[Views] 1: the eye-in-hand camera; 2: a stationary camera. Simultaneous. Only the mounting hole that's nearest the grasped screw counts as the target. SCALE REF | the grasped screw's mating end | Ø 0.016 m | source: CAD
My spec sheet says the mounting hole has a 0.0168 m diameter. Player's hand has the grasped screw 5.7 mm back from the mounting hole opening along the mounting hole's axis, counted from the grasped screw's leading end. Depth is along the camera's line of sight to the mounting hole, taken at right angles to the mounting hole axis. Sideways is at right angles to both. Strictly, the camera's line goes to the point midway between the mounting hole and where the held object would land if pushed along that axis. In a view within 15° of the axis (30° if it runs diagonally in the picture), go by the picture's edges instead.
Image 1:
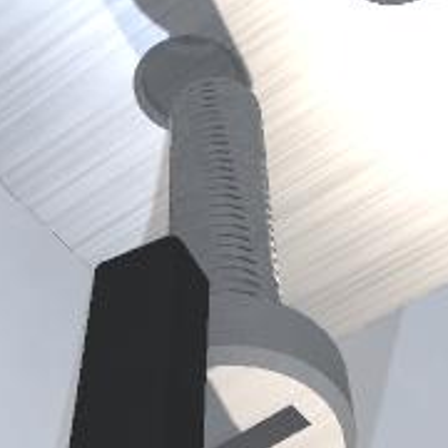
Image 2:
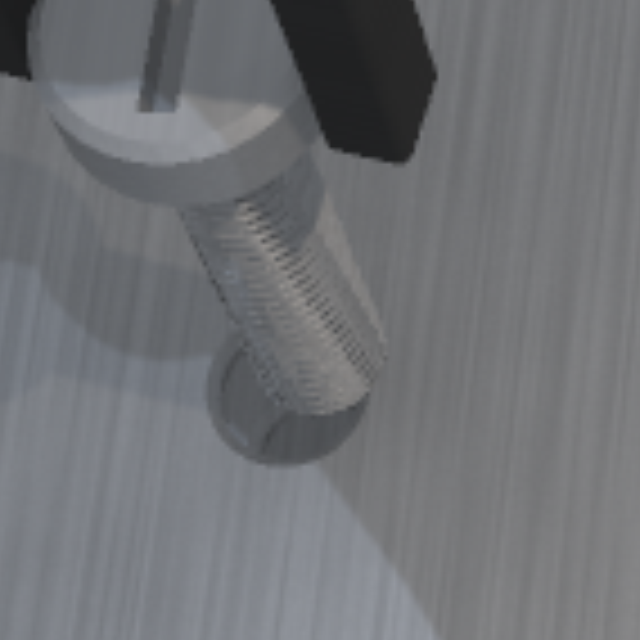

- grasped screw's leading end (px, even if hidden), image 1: (216, 116)
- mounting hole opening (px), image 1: (189, 86)
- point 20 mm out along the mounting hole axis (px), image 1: (185, 151)
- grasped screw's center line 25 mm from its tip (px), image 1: (219, 192)
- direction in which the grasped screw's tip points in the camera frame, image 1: [-0.01, -0.62, 0.78]
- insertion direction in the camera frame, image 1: [0.03, -0.68, 0.73]
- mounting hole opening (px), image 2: (287, 387)
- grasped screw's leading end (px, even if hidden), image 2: (321, 356)
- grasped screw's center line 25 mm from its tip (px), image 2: (282, 268)
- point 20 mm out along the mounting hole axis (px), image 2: (259, 332)
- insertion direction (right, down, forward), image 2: [0.15, 0.38, 0.91]
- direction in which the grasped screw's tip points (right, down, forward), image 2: [0.18, 0.46, 0.87]
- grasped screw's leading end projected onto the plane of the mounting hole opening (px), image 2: (328, 372)
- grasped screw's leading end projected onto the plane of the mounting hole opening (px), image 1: (216, 98)
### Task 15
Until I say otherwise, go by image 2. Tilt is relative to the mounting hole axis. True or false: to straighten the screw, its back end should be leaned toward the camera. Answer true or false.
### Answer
true
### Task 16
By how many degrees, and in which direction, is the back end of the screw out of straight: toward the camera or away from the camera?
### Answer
5°, away from the camera
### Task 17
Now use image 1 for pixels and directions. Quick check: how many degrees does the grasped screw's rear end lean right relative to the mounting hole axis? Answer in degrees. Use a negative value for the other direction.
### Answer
2
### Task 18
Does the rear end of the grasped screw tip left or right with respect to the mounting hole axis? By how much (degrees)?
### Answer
right, 2°
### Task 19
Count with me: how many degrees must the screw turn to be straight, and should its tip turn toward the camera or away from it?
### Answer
4 degrees, toward the camera.
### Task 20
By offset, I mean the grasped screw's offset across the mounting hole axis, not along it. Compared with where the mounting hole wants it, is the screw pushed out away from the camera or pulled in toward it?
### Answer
Pushed out
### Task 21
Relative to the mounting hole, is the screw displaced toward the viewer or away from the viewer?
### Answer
Away from the viewer
